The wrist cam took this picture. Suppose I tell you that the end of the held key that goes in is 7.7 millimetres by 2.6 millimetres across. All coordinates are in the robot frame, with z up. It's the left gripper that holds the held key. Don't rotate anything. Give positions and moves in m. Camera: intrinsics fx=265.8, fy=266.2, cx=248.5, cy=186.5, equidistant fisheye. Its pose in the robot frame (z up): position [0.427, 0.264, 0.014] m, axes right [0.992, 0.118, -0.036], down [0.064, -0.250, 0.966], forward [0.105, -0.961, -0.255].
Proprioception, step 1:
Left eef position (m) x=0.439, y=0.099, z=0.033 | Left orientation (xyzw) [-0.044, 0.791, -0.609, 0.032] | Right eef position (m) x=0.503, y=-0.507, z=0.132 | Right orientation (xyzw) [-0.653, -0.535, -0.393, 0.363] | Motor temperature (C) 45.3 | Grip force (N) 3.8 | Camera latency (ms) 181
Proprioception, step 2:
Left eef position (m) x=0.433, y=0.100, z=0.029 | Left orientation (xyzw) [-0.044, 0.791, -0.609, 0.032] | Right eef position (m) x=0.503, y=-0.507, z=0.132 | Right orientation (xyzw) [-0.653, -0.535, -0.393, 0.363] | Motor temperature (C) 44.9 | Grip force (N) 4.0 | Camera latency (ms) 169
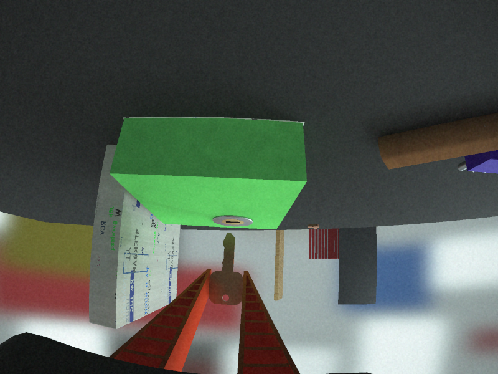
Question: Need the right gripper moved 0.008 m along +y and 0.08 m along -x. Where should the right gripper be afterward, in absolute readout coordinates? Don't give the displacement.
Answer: x=0.423, y=-0.499, z=0.132
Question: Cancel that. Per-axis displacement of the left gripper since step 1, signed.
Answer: x=-0.006, y=0.001, z=-0.004
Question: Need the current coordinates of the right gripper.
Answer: x=0.503, y=-0.507, z=0.132
